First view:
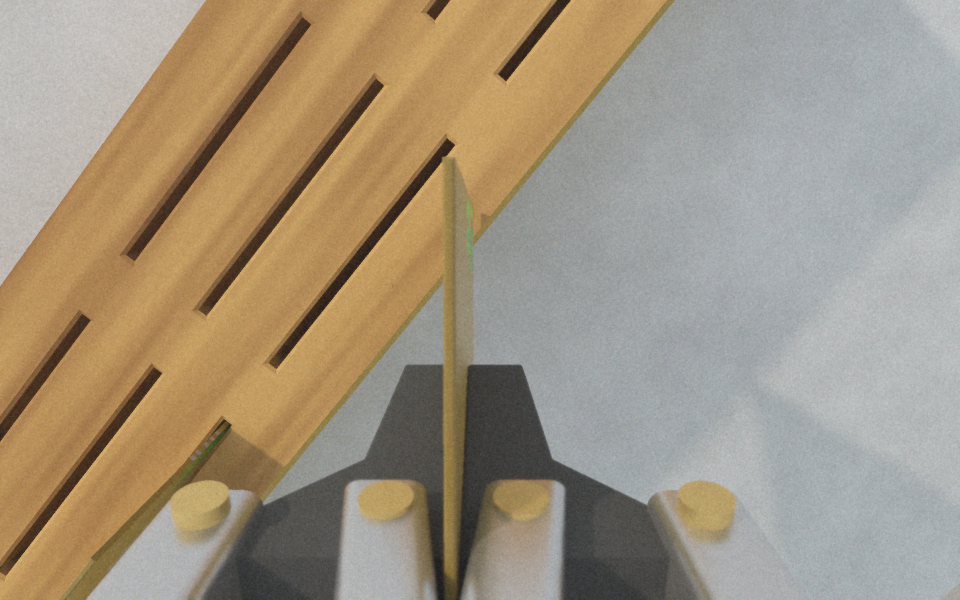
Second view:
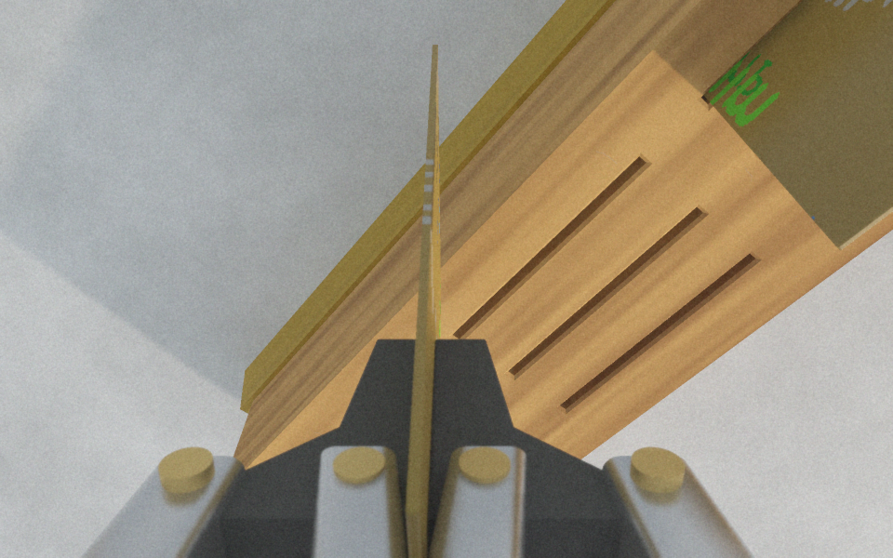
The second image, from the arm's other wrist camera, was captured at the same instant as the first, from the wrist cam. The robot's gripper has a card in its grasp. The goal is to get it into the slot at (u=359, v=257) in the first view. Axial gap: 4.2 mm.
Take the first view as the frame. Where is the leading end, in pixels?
(471, 351)
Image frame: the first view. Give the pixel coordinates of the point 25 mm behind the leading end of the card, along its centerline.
(468, 376)
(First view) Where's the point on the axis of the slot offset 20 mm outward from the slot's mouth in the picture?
(340, 271)
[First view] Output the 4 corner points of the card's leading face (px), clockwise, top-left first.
(468, 213), (473, 213), (473, 484), (469, 484)
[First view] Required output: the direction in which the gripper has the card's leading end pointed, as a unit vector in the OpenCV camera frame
[0.00, -0.09, 1.00]
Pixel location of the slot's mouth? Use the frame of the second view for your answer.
(541, 257)
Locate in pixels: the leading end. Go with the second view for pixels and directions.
(437, 188)
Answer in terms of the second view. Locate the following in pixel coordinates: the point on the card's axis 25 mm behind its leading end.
(434, 271)
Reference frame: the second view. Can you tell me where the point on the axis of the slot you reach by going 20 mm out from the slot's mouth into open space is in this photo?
(552, 315)
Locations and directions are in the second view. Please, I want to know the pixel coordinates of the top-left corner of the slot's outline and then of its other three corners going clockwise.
(453, 335), (638, 159), (645, 165), (460, 340)
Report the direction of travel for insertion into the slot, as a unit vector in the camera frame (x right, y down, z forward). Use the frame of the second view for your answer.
[0.01, -0.56, 0.83]
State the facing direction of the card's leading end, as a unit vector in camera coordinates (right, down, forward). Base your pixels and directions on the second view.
[0.00, -0.63, 0.78]
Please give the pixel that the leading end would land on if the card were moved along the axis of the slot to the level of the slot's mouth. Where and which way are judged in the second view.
(437, 179)
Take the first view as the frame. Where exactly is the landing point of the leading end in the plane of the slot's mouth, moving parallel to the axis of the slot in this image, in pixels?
(471, 346)
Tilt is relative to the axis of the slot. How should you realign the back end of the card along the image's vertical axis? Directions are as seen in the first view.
Tilt it down
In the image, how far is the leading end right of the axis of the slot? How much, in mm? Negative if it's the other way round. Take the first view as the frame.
21.0
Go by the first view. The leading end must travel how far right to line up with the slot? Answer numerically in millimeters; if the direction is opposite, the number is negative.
-21.0
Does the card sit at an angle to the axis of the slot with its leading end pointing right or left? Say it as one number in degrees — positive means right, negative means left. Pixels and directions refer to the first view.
1
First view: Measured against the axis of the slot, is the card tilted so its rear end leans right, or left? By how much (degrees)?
1° left
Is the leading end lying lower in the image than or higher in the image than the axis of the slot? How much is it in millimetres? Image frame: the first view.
17.3 mm lower
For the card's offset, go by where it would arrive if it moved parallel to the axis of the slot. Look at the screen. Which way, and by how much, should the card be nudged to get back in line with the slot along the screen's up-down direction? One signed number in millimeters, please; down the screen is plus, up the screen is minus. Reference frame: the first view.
-17.3 mm
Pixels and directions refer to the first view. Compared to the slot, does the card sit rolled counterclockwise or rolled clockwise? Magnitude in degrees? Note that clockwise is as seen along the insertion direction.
39° counterclockwise
